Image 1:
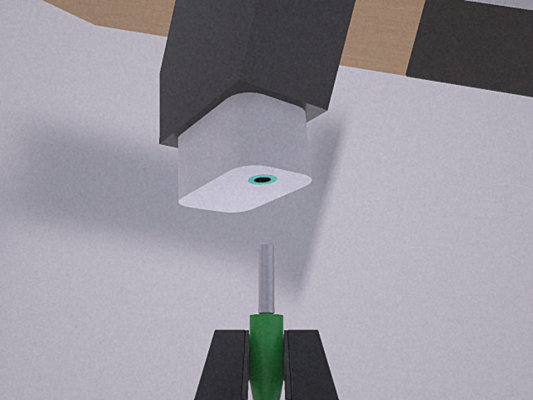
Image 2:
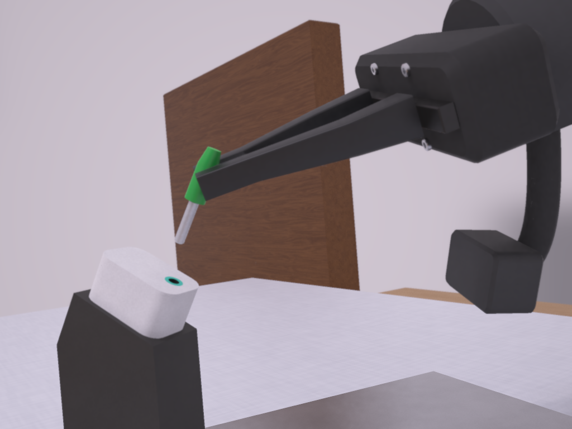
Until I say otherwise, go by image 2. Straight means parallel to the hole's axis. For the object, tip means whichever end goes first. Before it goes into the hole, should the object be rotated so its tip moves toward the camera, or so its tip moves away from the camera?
It should be rotated so its tip moves away from the camera.
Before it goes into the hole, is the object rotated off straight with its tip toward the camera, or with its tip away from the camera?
It's rotated with its tip toward the camera.
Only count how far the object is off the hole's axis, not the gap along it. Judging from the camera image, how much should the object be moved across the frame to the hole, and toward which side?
3.5 mm toward the right
